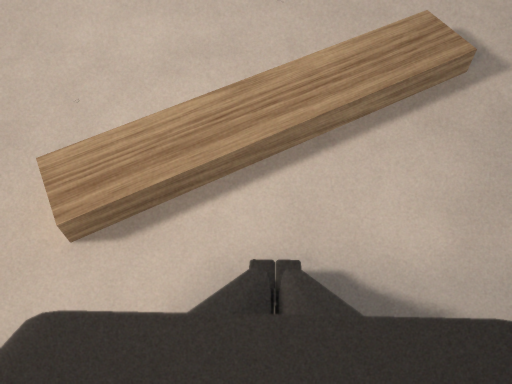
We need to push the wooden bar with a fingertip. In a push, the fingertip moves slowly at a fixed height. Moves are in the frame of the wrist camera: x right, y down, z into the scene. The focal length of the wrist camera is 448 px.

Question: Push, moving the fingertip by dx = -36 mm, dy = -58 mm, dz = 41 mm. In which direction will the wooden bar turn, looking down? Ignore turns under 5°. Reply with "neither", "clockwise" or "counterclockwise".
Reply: clockwise
